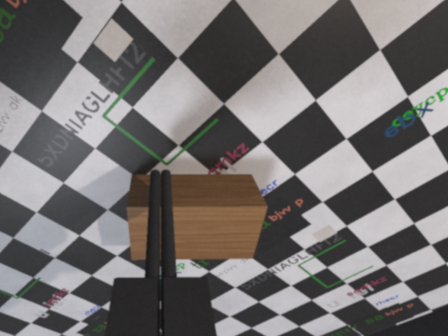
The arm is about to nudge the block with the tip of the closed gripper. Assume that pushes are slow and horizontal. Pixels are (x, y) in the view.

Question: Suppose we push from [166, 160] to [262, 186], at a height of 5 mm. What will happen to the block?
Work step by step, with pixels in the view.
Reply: In the view, it goes mostly right.
The center of mass is at [192, 216]. Projected to the push's height, it's at [190, 205].
The push's line passes above the center of mass.
Pushing right, above the center of mass, turns it clockwise.
Answer: It slides, and turns clockwise by about 10° (seen from above).
